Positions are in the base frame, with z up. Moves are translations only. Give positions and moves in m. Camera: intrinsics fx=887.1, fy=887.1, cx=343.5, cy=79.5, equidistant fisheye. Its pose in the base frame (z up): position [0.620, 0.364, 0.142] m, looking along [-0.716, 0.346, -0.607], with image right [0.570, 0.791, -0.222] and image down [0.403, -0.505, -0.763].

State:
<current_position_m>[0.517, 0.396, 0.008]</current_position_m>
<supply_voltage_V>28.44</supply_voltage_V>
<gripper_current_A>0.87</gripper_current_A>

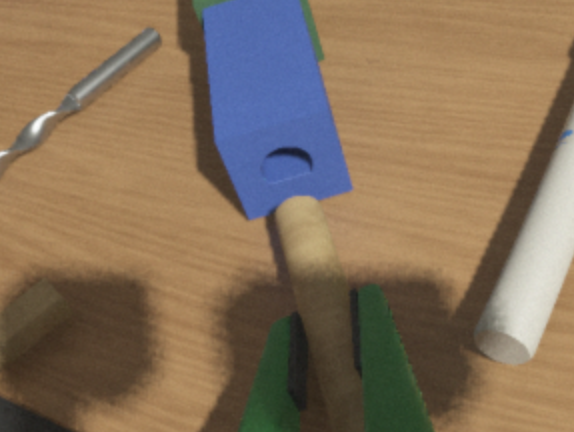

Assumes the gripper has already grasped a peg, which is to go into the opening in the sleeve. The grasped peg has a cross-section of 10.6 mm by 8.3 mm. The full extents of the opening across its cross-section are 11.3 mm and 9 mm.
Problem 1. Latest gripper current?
0.87 A
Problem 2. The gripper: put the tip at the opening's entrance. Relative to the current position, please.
[-0.007, 0.004, 0.007]
